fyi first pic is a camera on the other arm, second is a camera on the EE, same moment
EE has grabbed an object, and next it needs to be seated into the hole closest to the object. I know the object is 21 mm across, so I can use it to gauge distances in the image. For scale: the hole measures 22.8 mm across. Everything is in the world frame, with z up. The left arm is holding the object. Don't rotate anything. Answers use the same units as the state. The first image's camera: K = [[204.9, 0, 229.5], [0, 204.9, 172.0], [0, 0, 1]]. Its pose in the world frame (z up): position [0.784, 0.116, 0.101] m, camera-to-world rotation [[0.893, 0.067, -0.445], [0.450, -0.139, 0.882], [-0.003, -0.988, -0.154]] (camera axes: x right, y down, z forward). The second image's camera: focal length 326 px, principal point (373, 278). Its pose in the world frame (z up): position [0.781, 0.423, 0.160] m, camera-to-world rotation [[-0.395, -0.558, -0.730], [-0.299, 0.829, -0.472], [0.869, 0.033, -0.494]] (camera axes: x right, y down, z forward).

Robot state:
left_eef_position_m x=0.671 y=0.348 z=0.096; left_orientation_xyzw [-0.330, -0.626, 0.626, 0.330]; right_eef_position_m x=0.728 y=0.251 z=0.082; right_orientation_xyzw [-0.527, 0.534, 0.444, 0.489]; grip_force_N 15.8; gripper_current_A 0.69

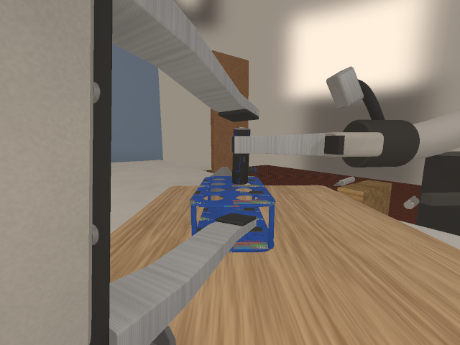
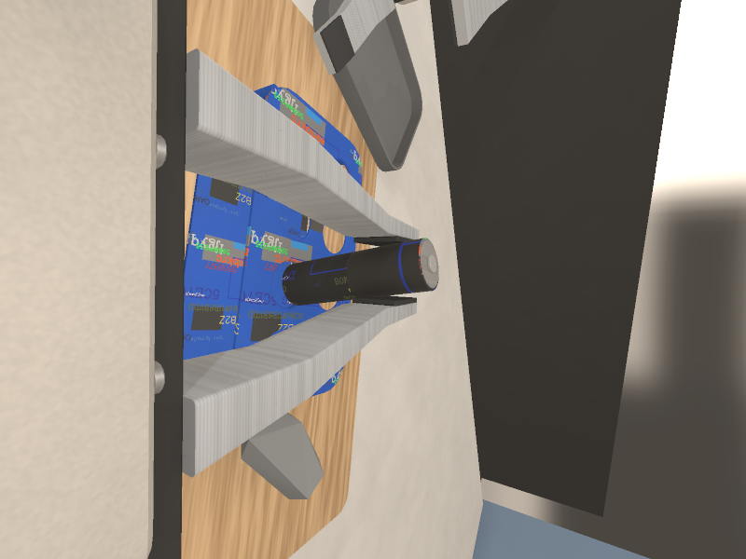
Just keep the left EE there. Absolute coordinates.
x=0.671 y=0.348 z=0.096
